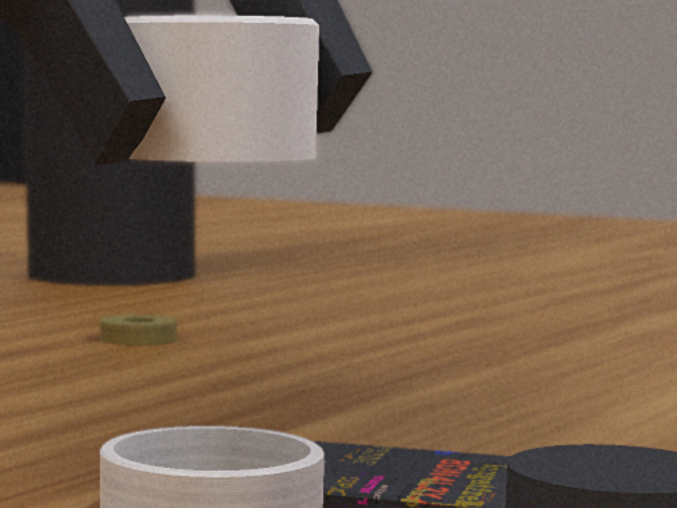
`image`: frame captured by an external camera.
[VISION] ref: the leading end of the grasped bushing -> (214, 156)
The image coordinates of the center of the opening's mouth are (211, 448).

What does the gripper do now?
It's lined up and straight, so guide it straight in.
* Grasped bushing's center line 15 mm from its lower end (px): (216, 42)
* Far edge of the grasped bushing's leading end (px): (214, 152)
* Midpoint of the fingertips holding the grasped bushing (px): (237, 117)
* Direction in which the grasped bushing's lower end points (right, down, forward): [-0.01, 0.98, 0.19]
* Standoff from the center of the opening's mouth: 40.1 mm
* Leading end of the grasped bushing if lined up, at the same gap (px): (214, 156)
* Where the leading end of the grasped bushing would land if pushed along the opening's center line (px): (211, 448)
